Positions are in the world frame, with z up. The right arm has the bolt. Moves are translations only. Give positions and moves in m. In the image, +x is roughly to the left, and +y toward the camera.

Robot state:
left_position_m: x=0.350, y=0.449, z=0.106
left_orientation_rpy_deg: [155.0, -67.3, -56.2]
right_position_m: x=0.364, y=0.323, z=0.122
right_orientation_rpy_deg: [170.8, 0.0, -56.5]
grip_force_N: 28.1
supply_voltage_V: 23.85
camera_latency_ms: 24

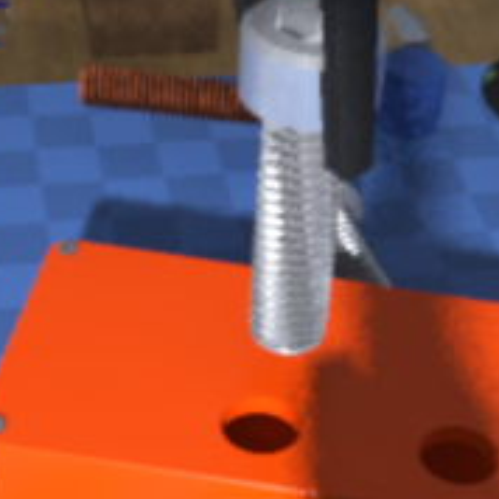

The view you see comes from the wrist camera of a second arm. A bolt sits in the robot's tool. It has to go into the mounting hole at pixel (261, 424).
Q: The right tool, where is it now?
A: x=0.364, y=0.323, z=0.122
